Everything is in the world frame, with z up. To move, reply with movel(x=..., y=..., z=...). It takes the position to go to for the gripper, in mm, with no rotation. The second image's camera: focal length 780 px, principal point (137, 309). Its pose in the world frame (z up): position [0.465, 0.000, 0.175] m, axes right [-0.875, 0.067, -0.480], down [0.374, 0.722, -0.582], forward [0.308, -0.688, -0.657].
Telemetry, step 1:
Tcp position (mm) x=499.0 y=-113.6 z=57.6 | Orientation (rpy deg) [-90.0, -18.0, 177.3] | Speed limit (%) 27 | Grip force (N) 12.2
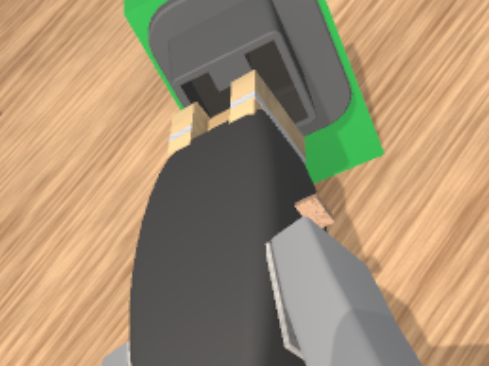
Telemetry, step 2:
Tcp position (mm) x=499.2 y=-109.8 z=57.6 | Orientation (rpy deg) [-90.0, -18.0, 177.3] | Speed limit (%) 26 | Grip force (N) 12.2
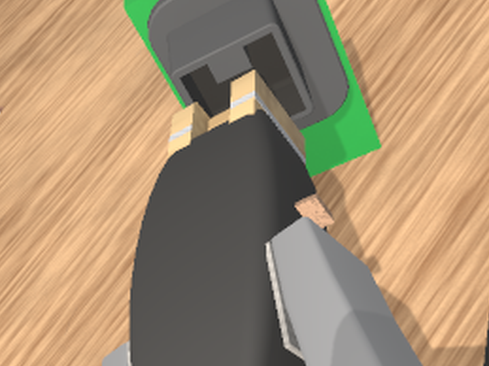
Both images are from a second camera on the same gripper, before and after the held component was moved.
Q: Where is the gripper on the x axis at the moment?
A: 499.2

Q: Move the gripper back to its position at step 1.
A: movel(x=499.0, y=-113.6, z=57.6)
